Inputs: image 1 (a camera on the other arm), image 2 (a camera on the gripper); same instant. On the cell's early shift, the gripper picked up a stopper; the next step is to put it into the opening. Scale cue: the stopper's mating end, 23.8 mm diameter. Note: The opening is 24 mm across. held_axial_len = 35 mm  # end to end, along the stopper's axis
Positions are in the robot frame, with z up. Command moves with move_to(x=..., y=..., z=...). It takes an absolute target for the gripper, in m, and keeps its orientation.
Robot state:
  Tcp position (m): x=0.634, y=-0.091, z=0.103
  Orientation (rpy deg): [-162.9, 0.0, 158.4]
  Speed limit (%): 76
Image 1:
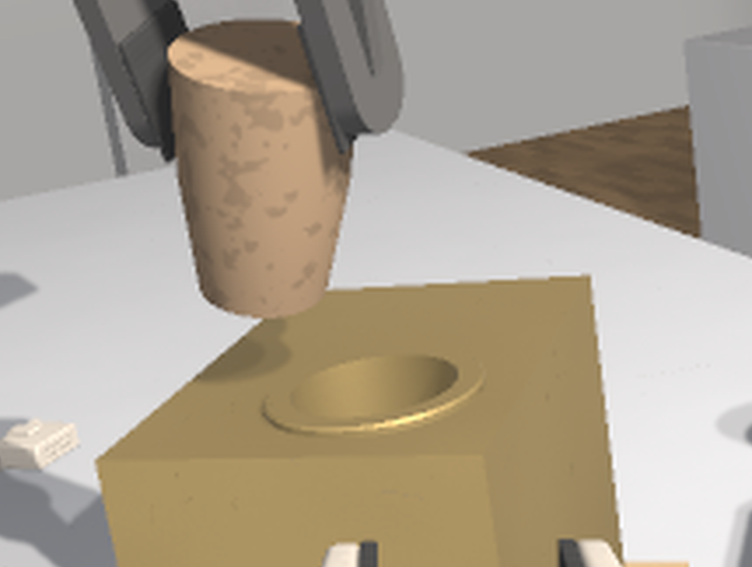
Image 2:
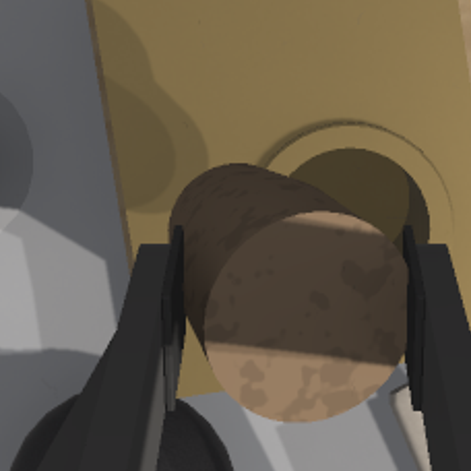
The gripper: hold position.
move_to(x=0.634, y=-0.091, z=0.103)
